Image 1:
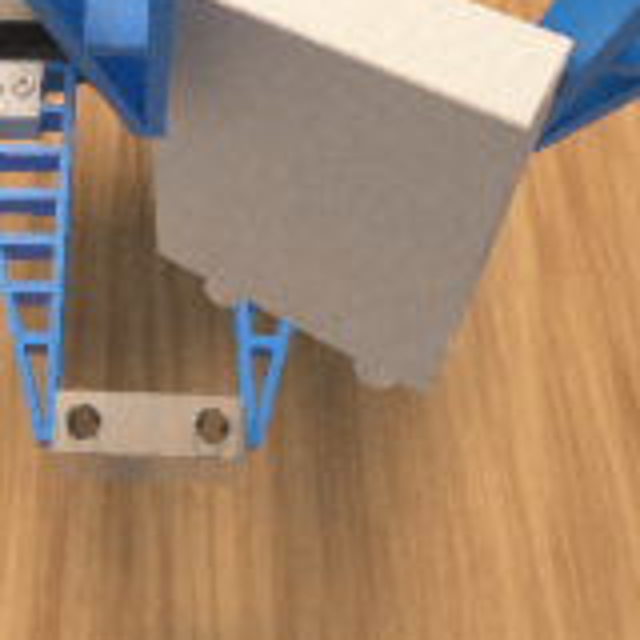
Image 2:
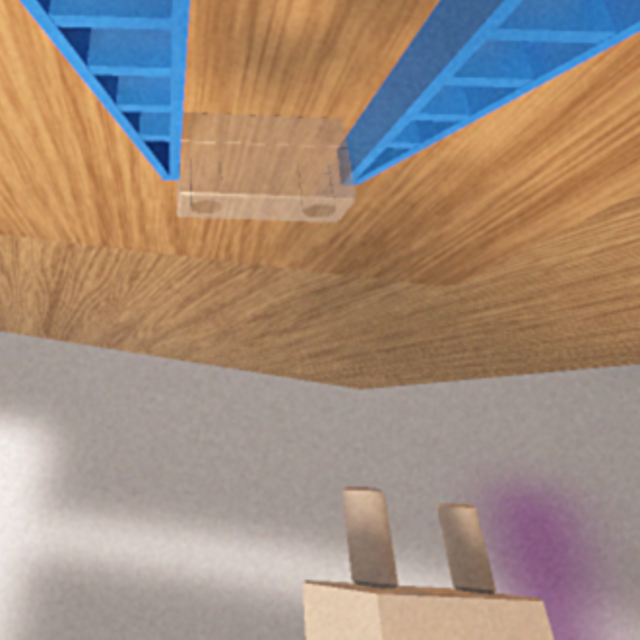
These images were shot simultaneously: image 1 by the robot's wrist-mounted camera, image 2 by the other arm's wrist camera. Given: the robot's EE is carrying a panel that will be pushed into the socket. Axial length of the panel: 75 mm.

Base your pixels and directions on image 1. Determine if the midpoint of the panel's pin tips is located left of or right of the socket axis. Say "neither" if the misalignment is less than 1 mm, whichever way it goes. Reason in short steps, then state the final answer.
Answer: Tip at [299, 328], socket at [148, 423]
Gap along the axis ≈ 59.8 mm
Pushed straight in, it lands at [261, 429]
Its miss has a component of 111.9 px right
Scale that way ≈ 4.6 px/mm
Offset = 111.9 / 4.6 = 24.3 mm
Answer: Right

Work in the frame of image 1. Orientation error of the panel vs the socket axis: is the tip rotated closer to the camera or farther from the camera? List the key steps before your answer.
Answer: If it were straight, the panel would be seen about 23° from end-on
It's seen about 29° from end-on
Its tail end leans 29 - 23 = 6° farther from the camera, so its tip points closer to the camera
Answer: Closer

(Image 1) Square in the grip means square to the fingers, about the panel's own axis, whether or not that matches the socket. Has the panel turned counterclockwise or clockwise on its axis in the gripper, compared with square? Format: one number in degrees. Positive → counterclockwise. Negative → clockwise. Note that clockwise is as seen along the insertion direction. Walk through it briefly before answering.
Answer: Across its tip, its midline runs from [210, 280] to [396, 380]
Square in the fingers, that would run from [194, 327] to [405, 329]
So it's rolled about 32° clockwise
Answer: -32

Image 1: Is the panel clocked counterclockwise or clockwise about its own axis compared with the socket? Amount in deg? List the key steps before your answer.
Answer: Across its tip, its midline runs from [210, 280] to [396, 380]
Matched to the socket, that would run from [194, 327] to [405, 329]
So it's rolled about 31° clockwise
Answer: Clockwise, 31°
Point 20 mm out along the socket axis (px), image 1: [149, 395]
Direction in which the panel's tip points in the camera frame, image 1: [0.03, 0.65, 0.76]
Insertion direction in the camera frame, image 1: [-0.02, 0.54, 0.84]
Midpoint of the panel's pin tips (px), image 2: [411, 497]
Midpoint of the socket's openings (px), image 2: [263, 209]
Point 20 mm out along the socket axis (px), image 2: [268, 288]
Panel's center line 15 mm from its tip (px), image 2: [430, 600]
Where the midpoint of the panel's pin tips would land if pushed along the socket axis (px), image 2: [360, 213]

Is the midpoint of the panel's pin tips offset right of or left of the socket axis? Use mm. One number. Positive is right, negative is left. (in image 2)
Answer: 23.4

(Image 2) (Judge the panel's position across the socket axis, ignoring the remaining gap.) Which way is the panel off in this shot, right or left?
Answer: It's off to the right.
